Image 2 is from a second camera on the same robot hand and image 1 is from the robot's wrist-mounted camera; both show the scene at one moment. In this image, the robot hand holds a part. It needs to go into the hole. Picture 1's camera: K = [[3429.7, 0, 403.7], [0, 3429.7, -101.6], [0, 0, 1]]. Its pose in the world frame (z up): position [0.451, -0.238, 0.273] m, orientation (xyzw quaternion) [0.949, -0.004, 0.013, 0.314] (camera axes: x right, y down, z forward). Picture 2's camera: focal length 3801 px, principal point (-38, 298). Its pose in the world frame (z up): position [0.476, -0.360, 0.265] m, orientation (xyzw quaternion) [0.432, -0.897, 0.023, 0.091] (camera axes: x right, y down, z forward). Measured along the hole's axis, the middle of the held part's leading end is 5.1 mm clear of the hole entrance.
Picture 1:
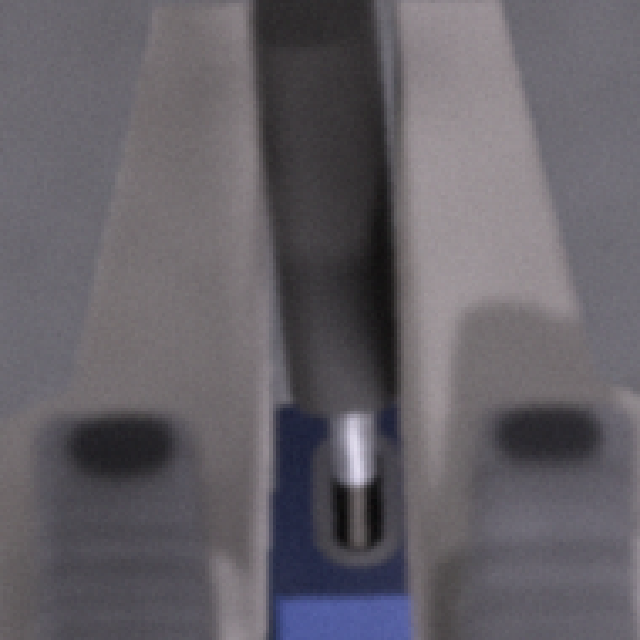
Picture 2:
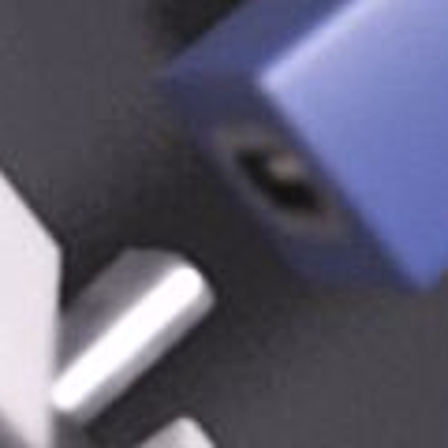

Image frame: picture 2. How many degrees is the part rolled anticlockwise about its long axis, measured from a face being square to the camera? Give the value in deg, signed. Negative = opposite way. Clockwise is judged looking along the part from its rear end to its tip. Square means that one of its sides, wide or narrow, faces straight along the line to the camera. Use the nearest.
-10.6
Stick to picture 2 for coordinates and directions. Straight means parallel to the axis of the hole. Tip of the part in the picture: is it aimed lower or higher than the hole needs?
higher
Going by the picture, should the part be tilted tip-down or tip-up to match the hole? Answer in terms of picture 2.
tip-down
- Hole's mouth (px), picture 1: (357, 497)
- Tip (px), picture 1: (354, 435)
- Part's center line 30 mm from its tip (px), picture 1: (315, 40)
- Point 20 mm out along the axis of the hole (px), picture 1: (354, 247)
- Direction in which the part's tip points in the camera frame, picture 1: [0.06, 0.80, 0.60]
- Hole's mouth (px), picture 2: (279, 181)
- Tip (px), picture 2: (174, 273)
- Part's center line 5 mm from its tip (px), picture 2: (74, 365)
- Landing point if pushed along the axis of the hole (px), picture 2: (282, 184)
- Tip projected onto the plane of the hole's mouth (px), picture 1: (355, 496)
